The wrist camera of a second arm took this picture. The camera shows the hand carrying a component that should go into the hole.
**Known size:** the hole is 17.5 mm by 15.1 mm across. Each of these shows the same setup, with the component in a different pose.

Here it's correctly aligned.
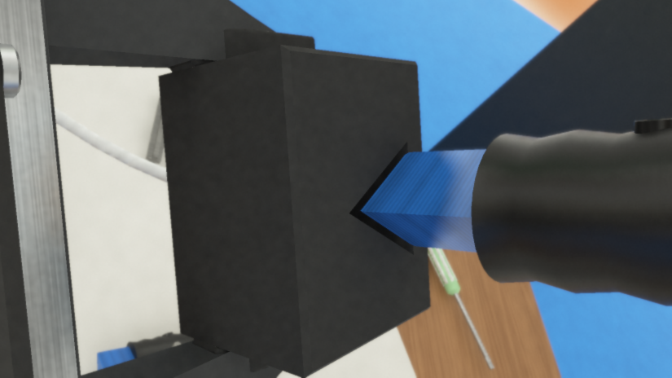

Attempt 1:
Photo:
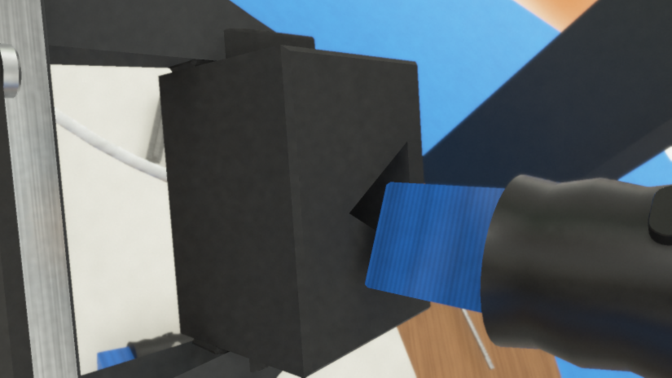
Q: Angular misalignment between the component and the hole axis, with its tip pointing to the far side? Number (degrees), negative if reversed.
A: -2
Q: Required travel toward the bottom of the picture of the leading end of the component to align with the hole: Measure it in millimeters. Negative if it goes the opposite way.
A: -5.2
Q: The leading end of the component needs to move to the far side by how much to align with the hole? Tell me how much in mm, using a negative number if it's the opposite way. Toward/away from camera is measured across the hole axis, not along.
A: 3.1
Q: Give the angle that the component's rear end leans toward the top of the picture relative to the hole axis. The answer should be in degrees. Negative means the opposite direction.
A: -2
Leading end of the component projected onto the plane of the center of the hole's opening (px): [377, 238]
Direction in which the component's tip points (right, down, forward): [-0.75, -0.04, 0.66]

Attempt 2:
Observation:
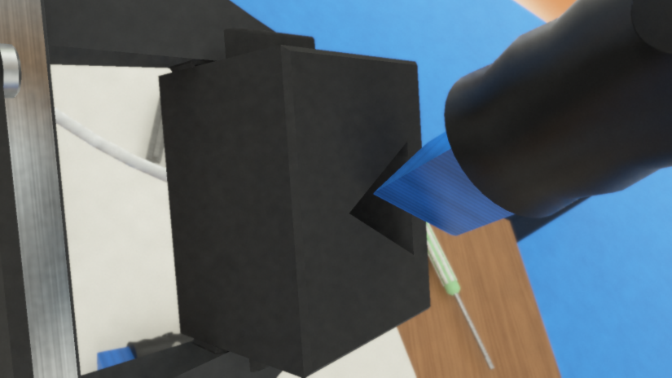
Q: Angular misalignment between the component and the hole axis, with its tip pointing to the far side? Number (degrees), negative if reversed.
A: 17
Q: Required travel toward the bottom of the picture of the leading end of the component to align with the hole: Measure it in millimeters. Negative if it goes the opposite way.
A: 1.8
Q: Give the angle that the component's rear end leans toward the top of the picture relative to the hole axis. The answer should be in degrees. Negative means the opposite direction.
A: 20
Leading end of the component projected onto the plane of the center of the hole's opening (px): [392, 190]
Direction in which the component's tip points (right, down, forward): [-0.48, 0.36, 0.80]

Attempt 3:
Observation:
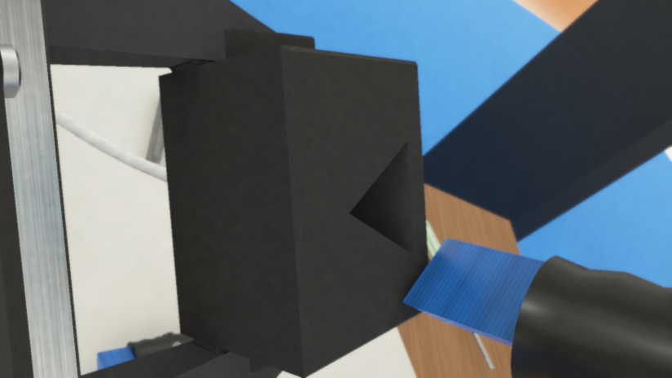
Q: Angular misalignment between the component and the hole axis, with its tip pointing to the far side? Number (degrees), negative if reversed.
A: -2
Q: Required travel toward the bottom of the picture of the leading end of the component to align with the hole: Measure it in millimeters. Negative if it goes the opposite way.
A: -11.8
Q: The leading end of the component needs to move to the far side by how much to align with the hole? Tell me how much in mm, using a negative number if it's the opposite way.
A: -10.7
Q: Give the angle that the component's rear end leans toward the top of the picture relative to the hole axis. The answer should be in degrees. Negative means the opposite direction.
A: -8
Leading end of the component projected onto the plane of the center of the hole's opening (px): [423, 285]
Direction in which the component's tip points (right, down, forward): [-0.73, -0.14, 0.67]

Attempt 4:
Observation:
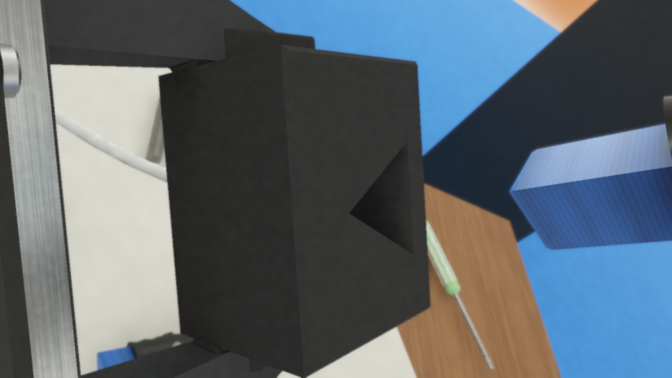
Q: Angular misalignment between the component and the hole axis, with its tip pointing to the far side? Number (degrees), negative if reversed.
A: -3
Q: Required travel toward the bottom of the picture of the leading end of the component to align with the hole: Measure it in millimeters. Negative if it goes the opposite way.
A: 1.4
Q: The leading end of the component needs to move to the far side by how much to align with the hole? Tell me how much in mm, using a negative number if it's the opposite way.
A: -7.6
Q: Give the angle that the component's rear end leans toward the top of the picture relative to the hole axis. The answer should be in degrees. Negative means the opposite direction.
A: 10
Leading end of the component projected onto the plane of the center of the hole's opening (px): [419, 194]
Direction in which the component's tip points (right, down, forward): [-0.76, 0.18, 0.63]

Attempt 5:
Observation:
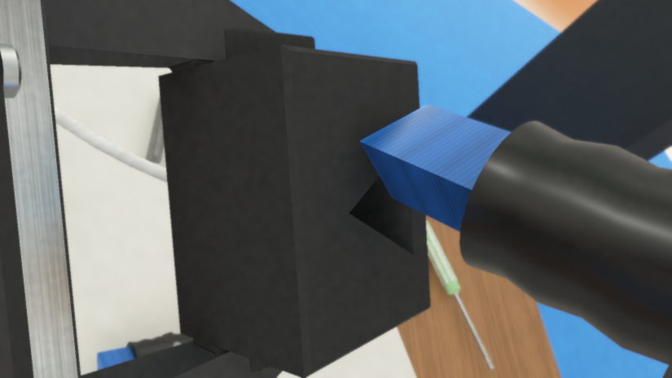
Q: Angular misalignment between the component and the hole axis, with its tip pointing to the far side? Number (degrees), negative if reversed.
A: 0
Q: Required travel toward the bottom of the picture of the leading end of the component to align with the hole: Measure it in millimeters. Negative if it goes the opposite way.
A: 7.7
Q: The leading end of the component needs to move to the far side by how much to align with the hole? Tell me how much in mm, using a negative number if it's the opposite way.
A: 4.0
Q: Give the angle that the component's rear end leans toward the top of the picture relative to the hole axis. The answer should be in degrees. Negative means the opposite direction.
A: -22
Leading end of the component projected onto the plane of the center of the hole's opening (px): [375, 148]
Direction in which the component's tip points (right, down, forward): [-0.68, -0.36, 0.63]

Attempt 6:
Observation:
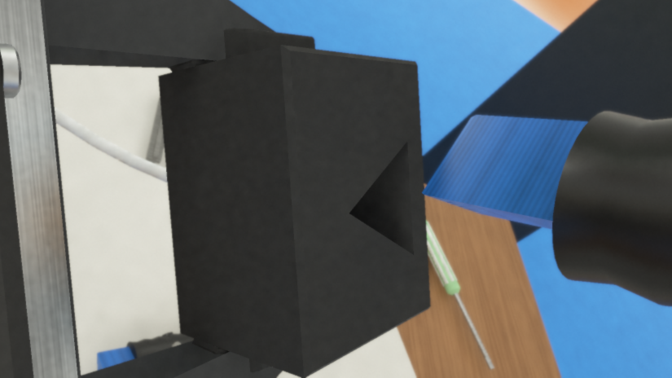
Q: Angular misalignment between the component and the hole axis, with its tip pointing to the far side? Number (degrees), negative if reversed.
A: 4
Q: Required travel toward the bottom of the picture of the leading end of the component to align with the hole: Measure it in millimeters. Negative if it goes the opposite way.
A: 4.1
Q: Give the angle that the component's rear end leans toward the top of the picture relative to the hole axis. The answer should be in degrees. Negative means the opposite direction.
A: -8
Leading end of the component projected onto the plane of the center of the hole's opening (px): [392, 174]
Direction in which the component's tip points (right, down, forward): [-0.67, -0.14, 0.73]

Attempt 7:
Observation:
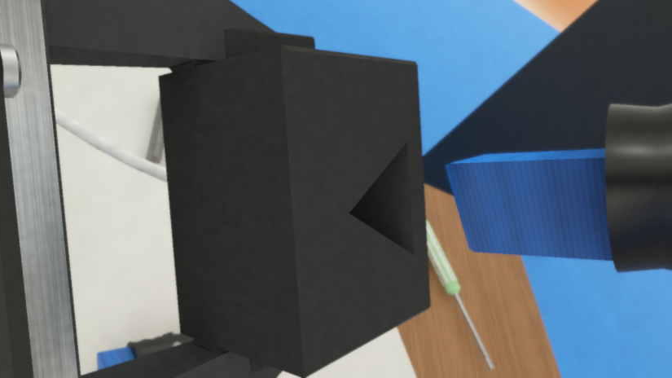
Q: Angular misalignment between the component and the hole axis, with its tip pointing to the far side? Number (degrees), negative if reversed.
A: -7
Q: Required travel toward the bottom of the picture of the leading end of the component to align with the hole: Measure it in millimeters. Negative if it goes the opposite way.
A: 2.1
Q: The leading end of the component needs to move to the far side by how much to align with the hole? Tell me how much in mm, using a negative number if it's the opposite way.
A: 0.1
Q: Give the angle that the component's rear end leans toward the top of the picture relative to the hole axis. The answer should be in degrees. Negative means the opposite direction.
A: 1
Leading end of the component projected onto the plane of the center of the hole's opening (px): [391, 188]
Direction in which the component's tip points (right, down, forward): [-0.81, 0.03, 0.59]
